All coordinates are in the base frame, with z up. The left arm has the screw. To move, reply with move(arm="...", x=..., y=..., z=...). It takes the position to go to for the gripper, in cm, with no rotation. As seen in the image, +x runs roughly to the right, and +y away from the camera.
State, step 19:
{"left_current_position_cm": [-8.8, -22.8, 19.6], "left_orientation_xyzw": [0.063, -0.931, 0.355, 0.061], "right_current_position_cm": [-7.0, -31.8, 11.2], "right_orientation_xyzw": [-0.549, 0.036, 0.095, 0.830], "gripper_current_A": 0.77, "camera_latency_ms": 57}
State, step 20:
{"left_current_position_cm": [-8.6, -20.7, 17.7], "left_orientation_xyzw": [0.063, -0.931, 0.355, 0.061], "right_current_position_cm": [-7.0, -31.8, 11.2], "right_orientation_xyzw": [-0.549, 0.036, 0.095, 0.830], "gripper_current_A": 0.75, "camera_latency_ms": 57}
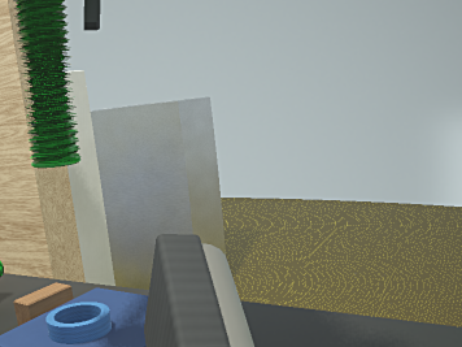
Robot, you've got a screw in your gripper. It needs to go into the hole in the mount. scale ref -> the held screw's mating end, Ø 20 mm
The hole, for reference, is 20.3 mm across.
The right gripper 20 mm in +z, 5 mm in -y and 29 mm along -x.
move(arm="right", x=-9.9, y=-32.3, z=13.2)
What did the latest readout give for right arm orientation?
[-0.549, 0.036, 0.095, 0.830]
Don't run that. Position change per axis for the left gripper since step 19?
[0.2, 2.1, -1.9]
